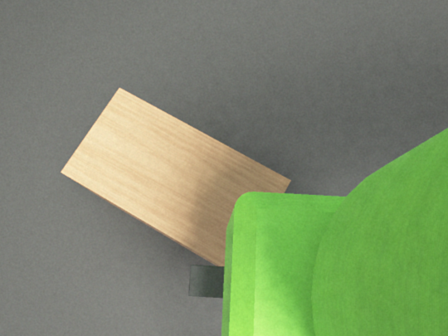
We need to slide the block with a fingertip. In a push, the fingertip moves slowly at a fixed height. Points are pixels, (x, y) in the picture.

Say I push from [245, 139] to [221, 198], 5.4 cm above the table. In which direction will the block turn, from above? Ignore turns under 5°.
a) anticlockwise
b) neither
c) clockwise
c
